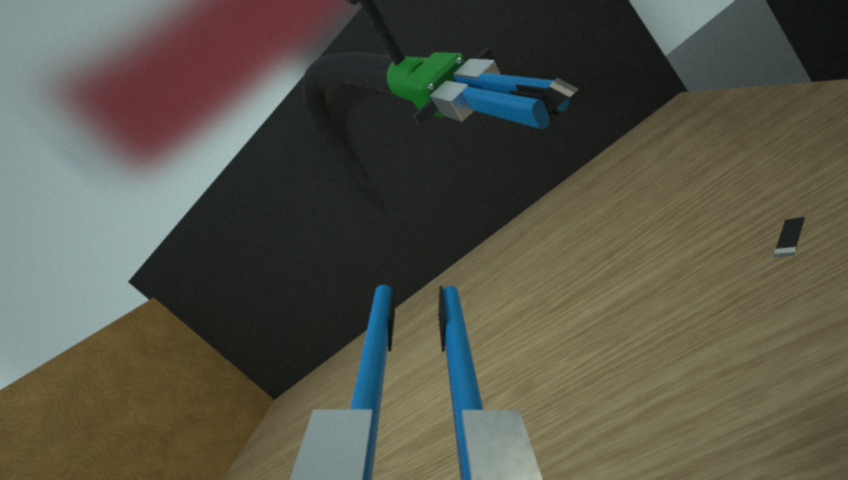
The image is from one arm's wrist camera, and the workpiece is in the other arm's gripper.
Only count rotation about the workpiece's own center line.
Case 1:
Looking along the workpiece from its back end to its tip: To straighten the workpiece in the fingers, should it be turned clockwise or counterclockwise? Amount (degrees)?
21° counterclockwise

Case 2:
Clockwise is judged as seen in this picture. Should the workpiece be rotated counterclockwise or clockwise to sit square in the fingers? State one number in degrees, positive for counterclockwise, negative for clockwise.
-21
